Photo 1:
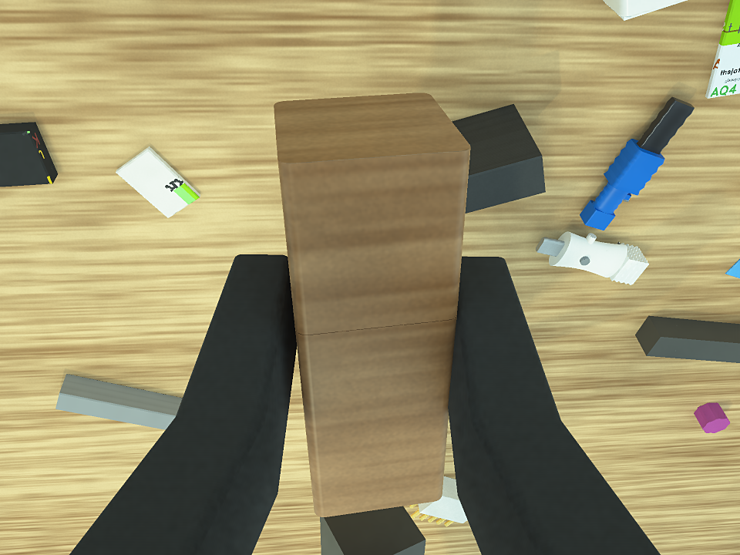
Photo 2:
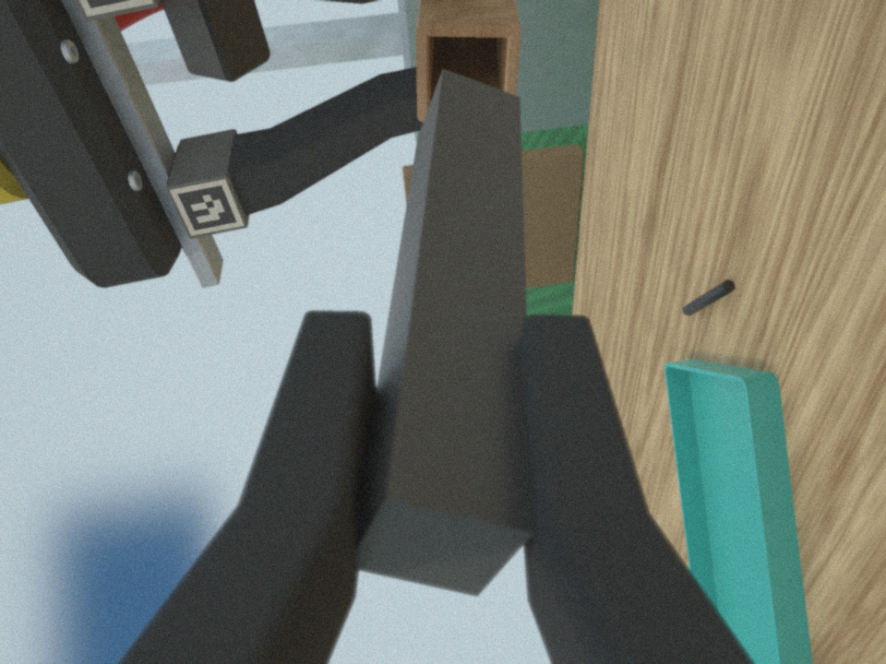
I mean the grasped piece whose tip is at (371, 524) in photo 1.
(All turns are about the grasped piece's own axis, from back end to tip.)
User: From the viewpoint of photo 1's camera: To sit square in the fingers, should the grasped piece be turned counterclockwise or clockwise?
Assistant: clockwise
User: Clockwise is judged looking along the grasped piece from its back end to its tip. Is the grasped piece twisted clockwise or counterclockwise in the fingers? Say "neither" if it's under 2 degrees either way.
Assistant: clockwise
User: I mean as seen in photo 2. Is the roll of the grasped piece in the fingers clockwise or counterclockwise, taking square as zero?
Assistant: clockwise
